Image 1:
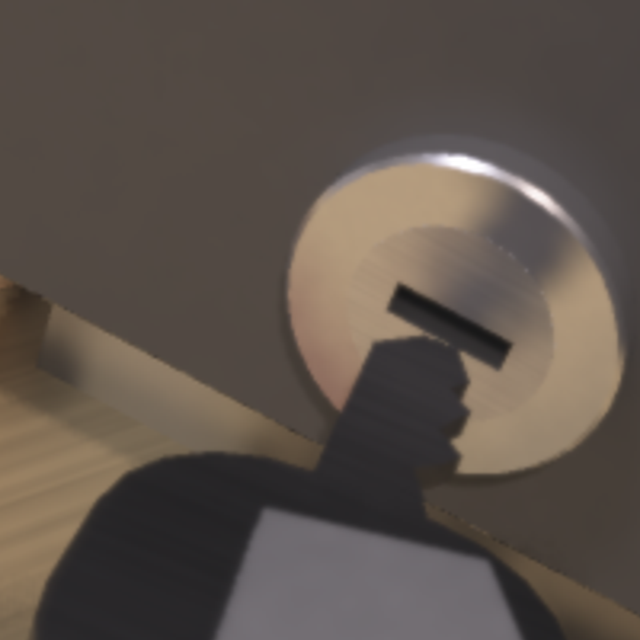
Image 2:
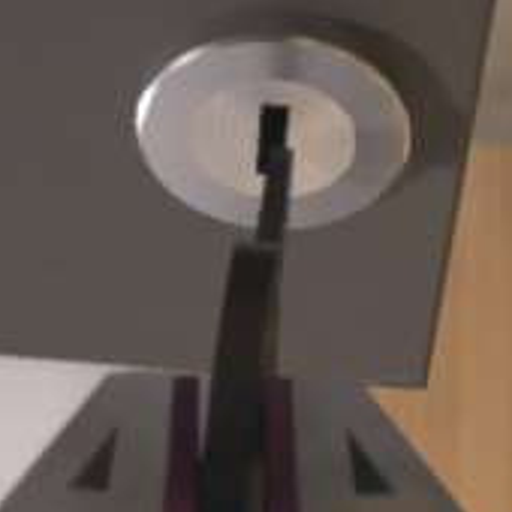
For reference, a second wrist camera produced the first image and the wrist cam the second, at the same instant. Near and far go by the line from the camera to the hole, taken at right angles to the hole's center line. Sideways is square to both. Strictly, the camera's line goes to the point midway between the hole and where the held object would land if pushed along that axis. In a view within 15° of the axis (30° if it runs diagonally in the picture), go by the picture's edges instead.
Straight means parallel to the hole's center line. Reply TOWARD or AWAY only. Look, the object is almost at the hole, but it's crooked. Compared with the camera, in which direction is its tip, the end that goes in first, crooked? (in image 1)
AWAY

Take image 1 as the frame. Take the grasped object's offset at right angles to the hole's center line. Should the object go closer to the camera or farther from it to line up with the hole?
Closer

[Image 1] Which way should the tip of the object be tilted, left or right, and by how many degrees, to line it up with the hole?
Right, 6 degrees

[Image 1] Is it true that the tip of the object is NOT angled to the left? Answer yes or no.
no
